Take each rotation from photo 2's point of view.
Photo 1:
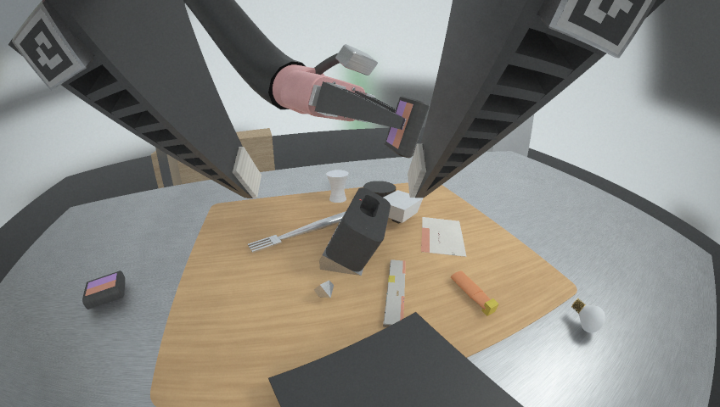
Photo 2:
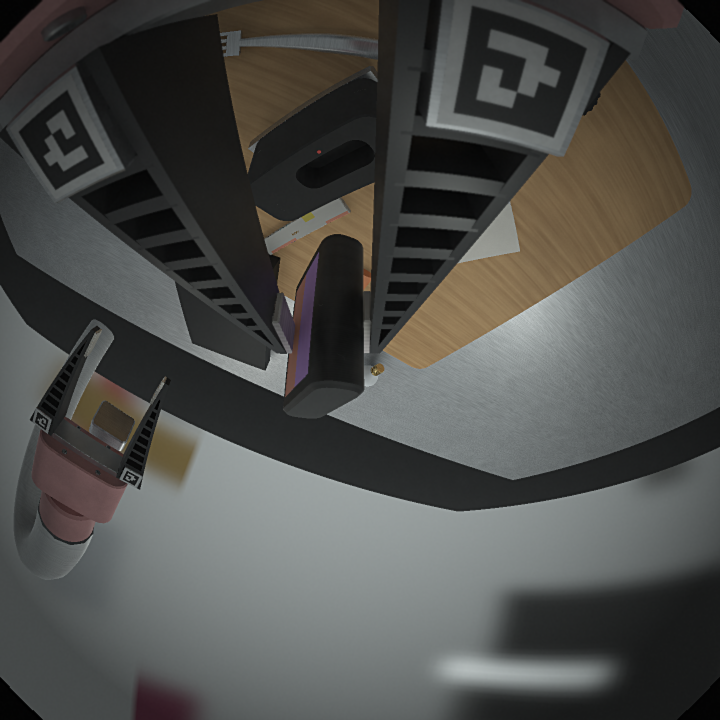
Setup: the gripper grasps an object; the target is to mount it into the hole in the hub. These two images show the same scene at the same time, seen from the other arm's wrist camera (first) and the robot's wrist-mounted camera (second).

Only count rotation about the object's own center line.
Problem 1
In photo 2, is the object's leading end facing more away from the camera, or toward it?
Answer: Away
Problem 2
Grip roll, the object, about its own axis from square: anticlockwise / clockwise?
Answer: Clockwise
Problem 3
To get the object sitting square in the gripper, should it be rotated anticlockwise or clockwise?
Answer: Anticlockwise
